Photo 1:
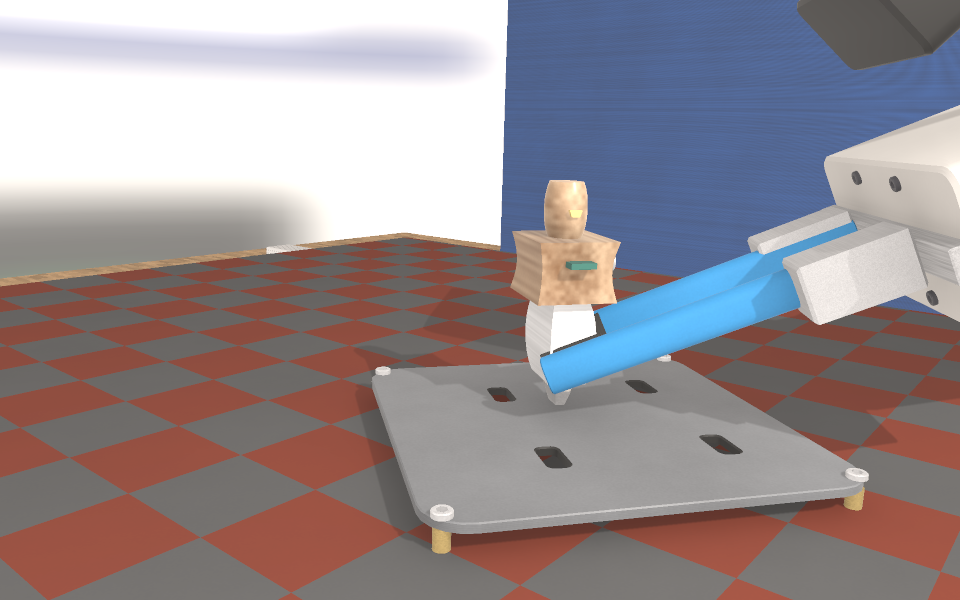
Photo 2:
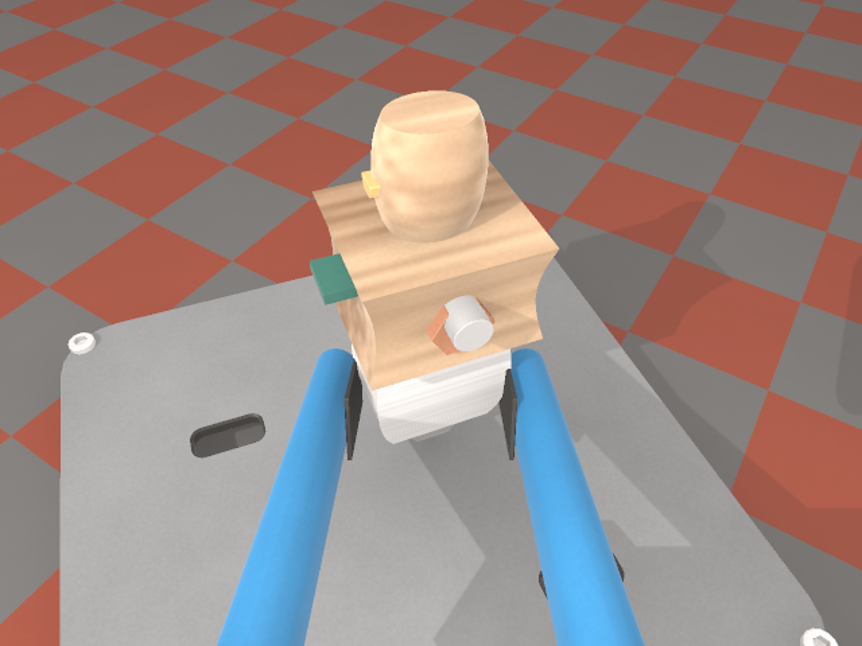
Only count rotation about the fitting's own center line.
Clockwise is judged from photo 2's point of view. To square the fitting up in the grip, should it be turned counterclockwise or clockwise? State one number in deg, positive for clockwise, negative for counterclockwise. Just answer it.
21.4
